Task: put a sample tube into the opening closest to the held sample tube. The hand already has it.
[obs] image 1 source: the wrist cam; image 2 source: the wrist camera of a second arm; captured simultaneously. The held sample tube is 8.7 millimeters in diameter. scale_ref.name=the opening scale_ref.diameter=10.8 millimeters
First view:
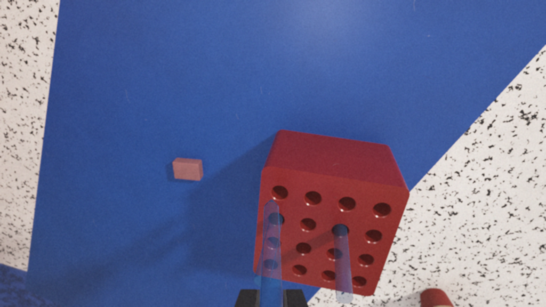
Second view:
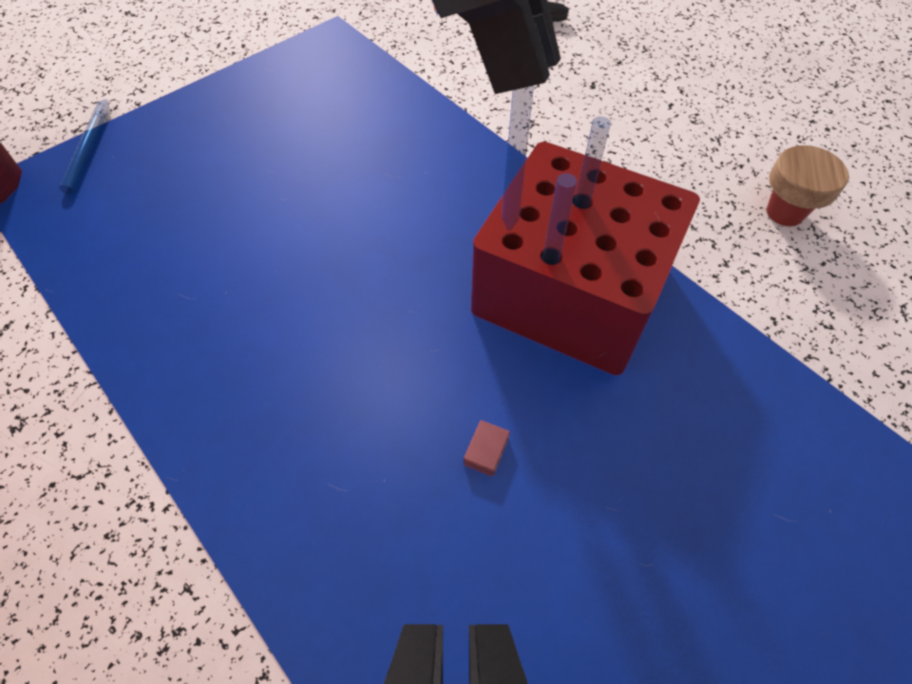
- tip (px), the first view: (271, 200)
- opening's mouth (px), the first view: (279, 193)
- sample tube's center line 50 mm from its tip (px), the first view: (271, 259)
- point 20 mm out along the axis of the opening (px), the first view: (274, 212)
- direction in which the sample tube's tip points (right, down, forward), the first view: [0.00, -0.40, 0.92]
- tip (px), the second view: (509, 229)
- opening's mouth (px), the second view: (512, 241)
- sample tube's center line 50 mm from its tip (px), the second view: (518, 139)
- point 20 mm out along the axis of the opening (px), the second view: (516, 214)
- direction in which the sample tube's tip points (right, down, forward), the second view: [-0.01, 0.66, 0.75]
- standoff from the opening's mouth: 11.6 mm
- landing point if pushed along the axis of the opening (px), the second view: (507, 244)
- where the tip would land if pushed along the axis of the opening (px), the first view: (274, 190)
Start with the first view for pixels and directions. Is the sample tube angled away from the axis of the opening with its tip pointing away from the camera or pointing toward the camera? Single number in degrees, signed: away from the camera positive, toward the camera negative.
5
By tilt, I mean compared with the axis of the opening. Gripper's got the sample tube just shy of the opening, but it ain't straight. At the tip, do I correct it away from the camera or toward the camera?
Toward
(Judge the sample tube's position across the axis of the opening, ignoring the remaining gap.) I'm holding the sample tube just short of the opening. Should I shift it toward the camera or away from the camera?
I should shift it away from the camera.
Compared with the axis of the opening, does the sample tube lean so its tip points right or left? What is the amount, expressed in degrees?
left, 8°
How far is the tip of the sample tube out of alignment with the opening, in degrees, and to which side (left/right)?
8 degrees, left
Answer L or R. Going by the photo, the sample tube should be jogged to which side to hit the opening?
R
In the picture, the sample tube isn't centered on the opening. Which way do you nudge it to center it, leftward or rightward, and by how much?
Rightward, 3.7 mm
